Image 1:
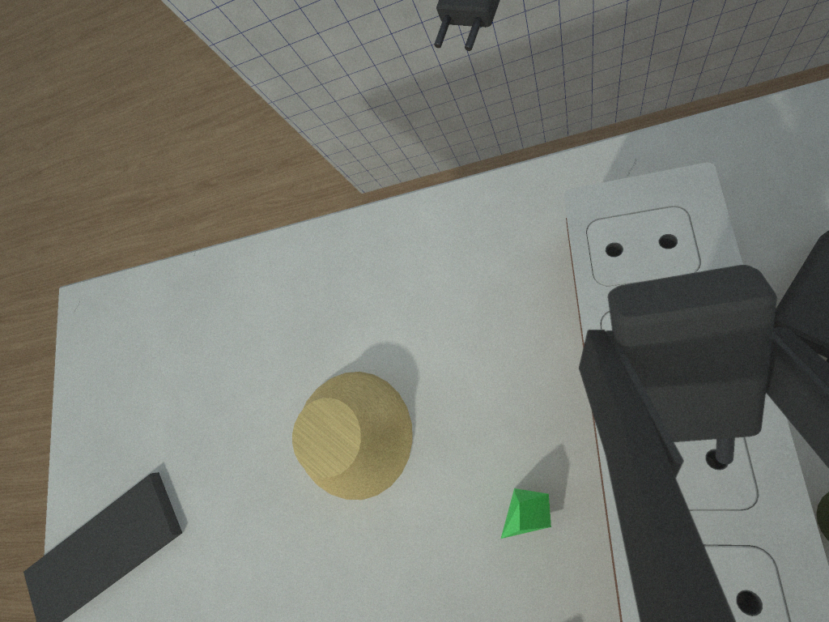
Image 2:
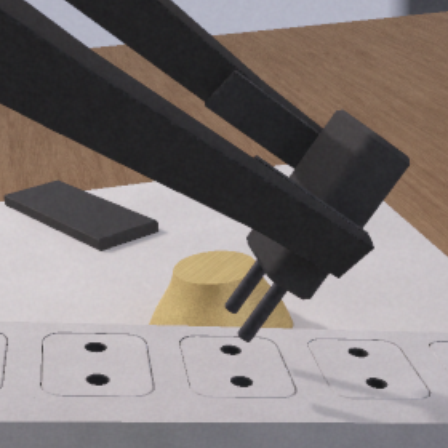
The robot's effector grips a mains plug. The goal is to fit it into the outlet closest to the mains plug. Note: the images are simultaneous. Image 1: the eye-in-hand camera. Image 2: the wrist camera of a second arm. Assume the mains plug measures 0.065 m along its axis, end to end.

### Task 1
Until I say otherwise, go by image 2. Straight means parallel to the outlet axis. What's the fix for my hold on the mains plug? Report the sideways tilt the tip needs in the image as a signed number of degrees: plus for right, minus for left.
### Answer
28°

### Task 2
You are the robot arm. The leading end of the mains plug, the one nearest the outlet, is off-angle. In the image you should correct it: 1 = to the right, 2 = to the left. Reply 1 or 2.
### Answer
1

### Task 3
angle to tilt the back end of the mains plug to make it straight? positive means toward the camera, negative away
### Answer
+9°

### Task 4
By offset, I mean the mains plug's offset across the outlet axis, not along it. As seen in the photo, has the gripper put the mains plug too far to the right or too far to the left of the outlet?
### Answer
It has put it too far to the left.
